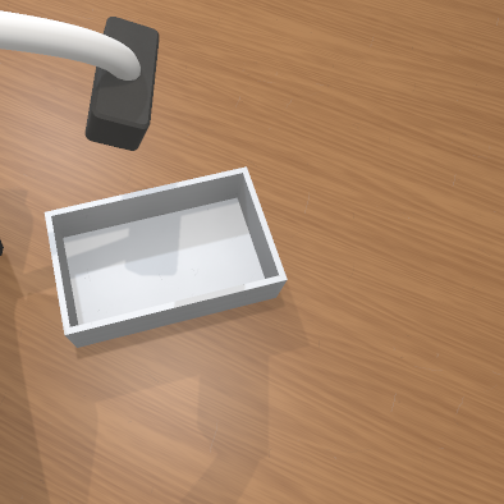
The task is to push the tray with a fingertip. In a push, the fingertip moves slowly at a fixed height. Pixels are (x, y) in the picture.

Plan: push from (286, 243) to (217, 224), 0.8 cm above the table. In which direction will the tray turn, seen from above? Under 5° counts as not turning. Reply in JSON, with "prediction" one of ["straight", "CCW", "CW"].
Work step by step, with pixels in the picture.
In the picture, it goes mostly left.
The center of mass is at (163, 258).
The push's line passes above the center of mass.
Pushing left, above the center of mass, turns it counterclockwise.
Answer: {"prediction": "CCW"}
